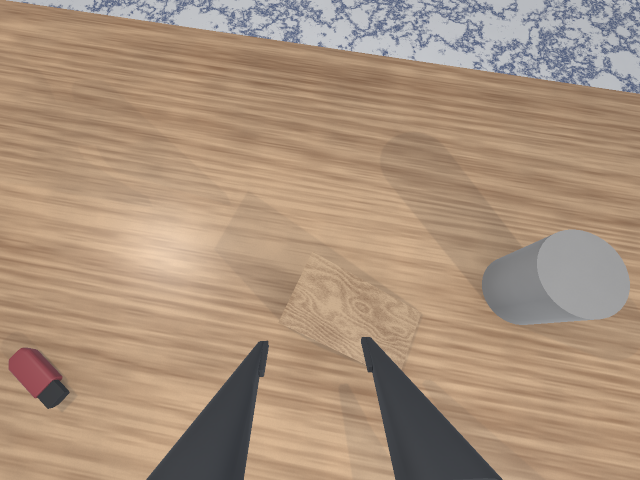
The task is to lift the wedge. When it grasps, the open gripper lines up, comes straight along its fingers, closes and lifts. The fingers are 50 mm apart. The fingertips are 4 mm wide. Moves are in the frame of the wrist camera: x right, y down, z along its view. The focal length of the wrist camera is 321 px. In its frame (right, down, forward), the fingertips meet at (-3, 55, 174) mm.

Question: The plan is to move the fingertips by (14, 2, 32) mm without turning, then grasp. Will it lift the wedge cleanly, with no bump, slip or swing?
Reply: No

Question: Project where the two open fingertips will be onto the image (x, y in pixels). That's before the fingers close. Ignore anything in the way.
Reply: (299, 329) and (376, 326)
